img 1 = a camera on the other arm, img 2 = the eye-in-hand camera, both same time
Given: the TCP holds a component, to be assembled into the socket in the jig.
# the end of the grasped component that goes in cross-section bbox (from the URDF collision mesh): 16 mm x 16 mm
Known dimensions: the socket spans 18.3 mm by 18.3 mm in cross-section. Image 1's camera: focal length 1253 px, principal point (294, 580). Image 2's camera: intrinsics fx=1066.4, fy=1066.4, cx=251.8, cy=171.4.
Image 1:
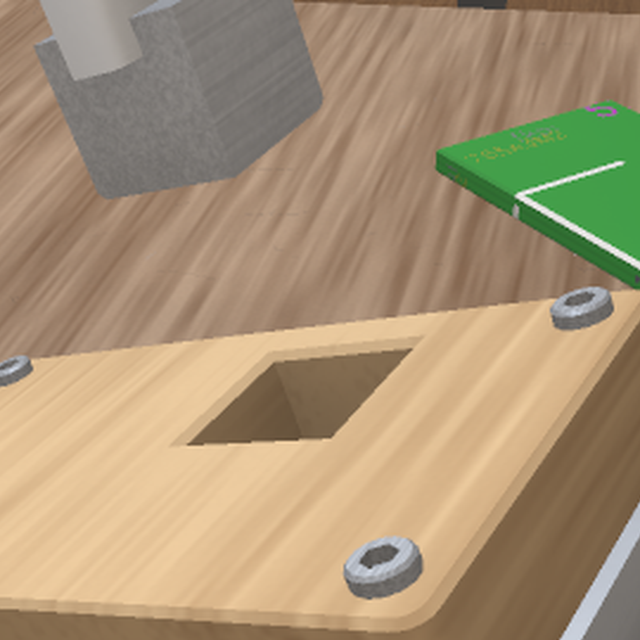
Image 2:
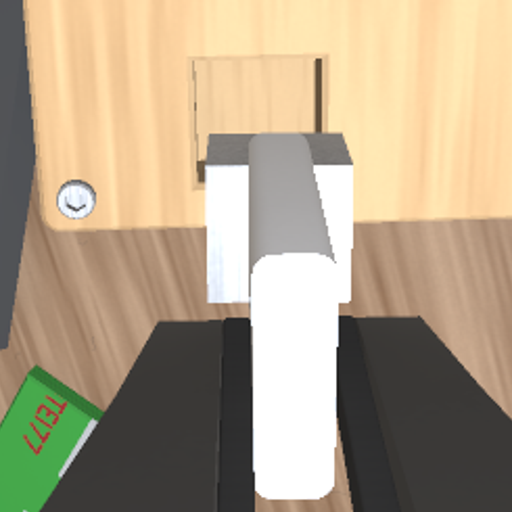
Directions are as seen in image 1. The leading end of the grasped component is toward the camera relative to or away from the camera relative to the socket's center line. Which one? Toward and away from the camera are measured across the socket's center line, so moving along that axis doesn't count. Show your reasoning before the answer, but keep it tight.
Image 1: tip at (214, 153), socket at (296, 390)
Image 2: tip at (275, 194), socket at (258, 123)
Let g be the gap along the axis, d the offset away from image 1's camera, and s the offset to the right in image 1
s ≈ 0.7 mm
In image 1 it looks 23.0 mm out along the axis: 0.93 g + 0.36 d = 23.0
In image 2 it looks 8.9 mm out along the axis: 0.29 g + 0.82 d + 0.5 s = 8.9
Solving: g = 24.0 mm, d = 1.9 mm
=> Away
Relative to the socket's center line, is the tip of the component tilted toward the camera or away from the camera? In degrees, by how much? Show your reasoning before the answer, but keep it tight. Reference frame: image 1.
If it were straight, the component would be seen about 80° from end-on
It's seen about 77° from end-on
Its back end leans 80 - 77 = 3° toward the camera, so its tip points away from the camera
=> Away, 3°
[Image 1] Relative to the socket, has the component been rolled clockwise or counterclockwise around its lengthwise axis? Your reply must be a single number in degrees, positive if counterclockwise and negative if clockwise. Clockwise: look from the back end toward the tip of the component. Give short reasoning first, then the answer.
Across its tip, its midline runs from (153, 165) to (279, 141)
Matched to the socket, that would run from (152, 165) to (280, 141)
So it's rolled about 1° clockwise
=> -1
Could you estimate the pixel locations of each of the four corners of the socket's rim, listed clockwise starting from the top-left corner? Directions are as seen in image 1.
(178, 441), (271, 354), (414, 340), (327, 434)
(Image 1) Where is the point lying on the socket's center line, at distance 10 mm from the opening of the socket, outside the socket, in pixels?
(261, 299)
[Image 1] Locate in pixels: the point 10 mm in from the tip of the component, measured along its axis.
(172, 45)
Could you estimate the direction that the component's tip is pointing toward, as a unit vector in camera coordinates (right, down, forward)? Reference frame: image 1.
[0.33, 0.78, 0.53]
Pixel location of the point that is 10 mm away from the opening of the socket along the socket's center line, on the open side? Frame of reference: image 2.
(262, 144)
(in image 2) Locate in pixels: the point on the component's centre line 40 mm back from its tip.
(289, 338)
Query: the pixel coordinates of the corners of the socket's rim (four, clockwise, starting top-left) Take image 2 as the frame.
(193, 62), (322, 59), (322, 181), (197, 185)
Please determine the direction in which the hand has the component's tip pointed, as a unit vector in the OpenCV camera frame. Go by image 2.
[-0.01, -0.29, 0.96]
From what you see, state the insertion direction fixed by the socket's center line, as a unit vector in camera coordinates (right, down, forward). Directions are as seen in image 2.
[-0.04, -0.33, 0.94]
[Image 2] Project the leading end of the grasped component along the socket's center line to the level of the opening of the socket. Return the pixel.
(265, 137)
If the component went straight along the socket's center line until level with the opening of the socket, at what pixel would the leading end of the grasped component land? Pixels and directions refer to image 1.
(300, 381)
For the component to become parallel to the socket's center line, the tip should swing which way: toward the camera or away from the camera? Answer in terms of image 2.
Toward
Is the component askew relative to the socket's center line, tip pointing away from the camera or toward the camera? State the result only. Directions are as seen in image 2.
Away
